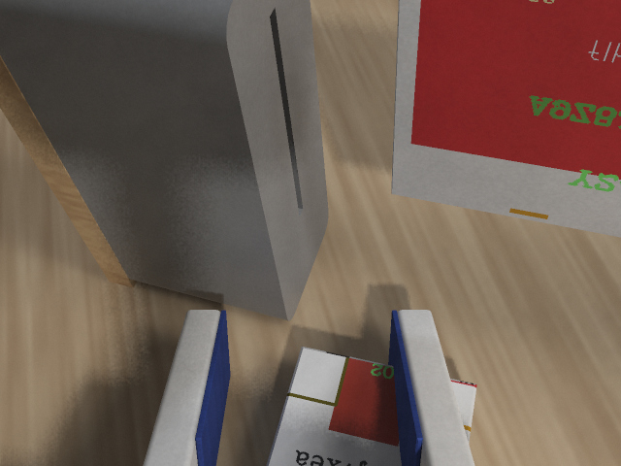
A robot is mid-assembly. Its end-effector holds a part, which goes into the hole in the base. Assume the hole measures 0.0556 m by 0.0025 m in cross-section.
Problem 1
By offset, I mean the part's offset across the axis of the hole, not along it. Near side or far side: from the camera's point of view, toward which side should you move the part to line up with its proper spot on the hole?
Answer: Far side
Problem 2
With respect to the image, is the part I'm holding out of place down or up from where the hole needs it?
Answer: up
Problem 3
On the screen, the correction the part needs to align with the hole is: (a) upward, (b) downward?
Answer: (b) downward
